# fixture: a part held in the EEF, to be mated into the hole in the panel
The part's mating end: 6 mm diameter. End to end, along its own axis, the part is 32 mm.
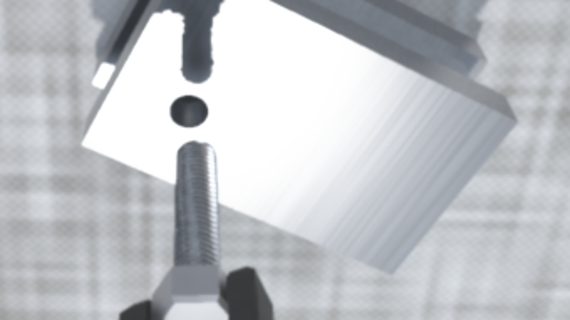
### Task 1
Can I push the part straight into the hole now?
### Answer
No. Swing the part's back end 4° toward the viewer, pivoting on its tip. Move the part 1 mm to the left and 1 mm away from the viewer. Then push it straight in.
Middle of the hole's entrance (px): [188, 111]
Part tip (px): [196, 154]
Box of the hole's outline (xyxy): [168, 93, 209, 129]
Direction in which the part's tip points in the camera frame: [0.01, -0.59, 0.81]
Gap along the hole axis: 13 mm
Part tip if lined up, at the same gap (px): [188, 160]
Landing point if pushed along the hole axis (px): [196, 106]
